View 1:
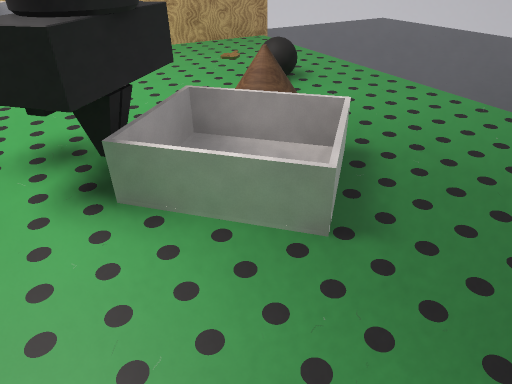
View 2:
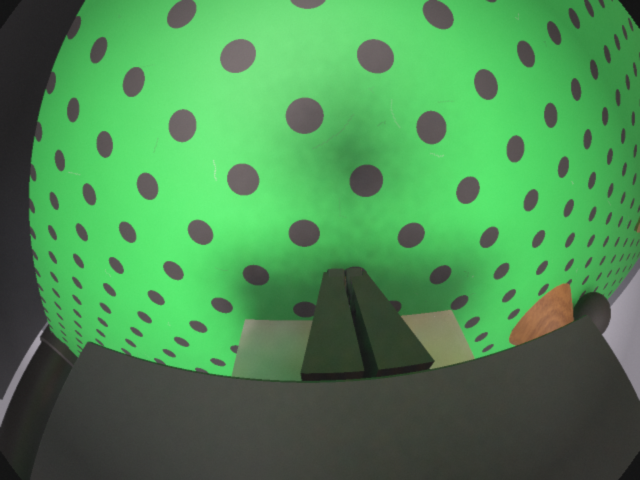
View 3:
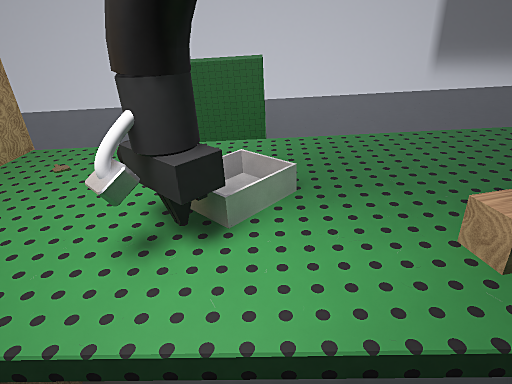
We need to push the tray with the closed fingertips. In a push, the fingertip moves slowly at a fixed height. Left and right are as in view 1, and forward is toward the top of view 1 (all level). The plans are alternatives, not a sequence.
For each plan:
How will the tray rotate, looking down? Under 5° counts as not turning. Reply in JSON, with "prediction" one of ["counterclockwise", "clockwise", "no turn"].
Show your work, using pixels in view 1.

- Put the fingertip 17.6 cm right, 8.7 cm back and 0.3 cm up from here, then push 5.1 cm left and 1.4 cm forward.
Center of mass: [243, 154]
Path: [377, 213] to [284, 200]
Looking along the push, its line passes 4.4 cm left of the center of mass.
Pushing on the left turns it clockwise.
Answer: {"prediction": "clockwise"}

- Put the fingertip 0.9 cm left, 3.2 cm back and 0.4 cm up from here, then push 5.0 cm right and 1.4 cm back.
Center of mass: [243, 154]
Path: [83, 169] to [151, 178]
Looking along the push, its line passes 4.1 cm right of the center of mass.
Pushing on the right turns it counterclockwise.
Answer: {"prediction": "counterclockwise"}

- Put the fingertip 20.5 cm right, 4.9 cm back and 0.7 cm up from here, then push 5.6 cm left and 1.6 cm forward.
Center of mass: [243, 154]
Path: [409, 173] to [317, 163]
The line of the push goes through the center of mass.
That leaves almost no lever to turn it.
Answer: {"prediction": "no turn"}

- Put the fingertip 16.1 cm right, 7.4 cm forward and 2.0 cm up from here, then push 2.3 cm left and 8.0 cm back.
Center of mass: [243, 154]
Path: [314, 94] to [297, 128]
Looking along the push, its line passes 3.3 cm left of the center of mass.
Pushing on the left turns it clockwise.
Answer: {"prediction": "clockwise"}

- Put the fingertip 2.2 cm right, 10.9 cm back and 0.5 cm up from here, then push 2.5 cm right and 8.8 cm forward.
Center of mass: [243, 154]
Path: [82, 239] to [168, 159]
Looking along the push, its line passes 5.1 cm left of the center of mass.
Pushing on the left turns it clockwise.
Answer: {"prediction": "clockwise"}

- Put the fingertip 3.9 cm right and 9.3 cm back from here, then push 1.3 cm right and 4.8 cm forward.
Center of mass: [243, 154]
Path: [127, 226] to [169, 182]
Looking along the push, its line passes 3.9 cm left of the center of mass.
Pushing on the left turns it clockwise.
Answer: {"prediction": "clockwise"}
